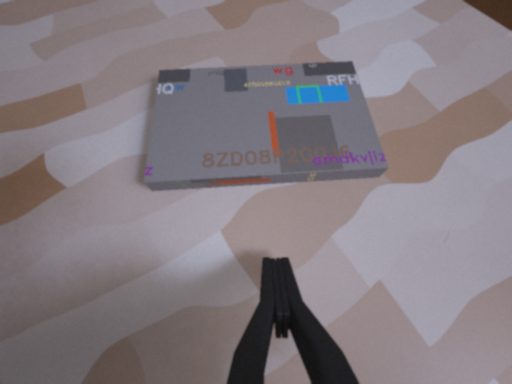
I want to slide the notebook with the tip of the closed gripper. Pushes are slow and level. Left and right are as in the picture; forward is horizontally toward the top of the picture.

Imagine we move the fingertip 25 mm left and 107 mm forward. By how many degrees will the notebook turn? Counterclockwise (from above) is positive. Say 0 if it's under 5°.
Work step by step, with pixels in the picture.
The push goes from [275, 267] to [233, 105].
In the picture, it goes mostly up.
The center of mass is at [261, 120].
The push's line passes left of the center of mass.
Pushing up, left of the center of mass, turns it clockwise.
Answer: -24
